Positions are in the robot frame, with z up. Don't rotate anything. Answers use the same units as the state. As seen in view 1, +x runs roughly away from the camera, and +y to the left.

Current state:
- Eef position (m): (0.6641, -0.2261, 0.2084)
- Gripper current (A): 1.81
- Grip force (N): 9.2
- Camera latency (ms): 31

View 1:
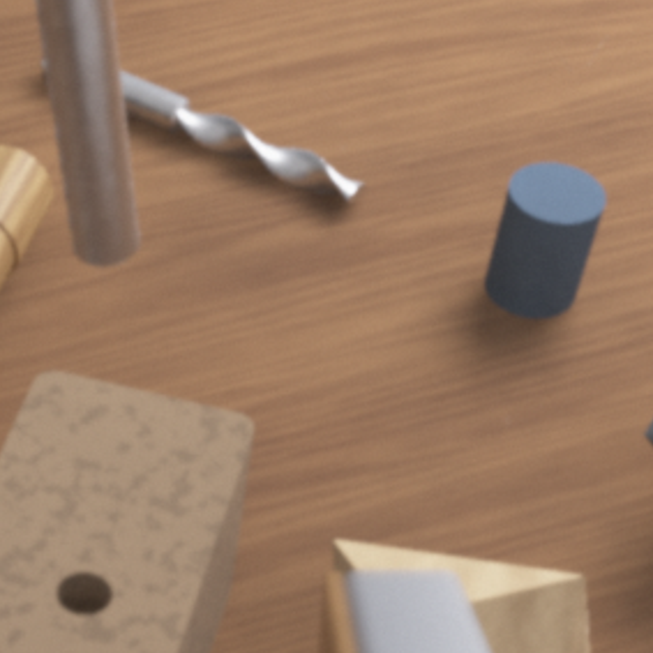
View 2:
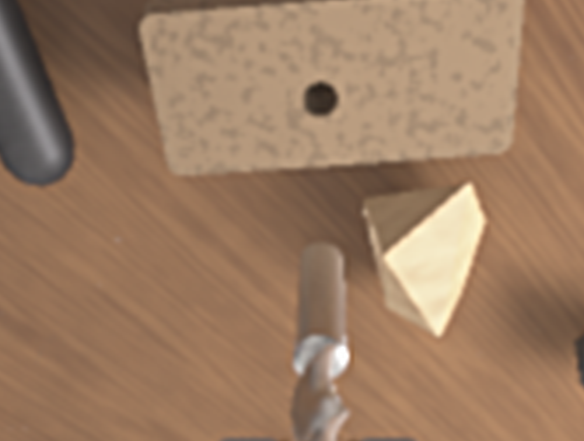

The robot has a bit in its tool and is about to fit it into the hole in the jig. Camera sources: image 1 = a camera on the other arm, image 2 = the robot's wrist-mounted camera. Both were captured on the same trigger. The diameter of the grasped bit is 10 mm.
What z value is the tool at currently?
0.2084

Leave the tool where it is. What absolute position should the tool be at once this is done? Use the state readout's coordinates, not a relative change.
(0.6641, -0.2261, 0.2084)

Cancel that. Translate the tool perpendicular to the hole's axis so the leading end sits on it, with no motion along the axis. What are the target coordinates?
(0.6646, -0.2249, 0.2084)
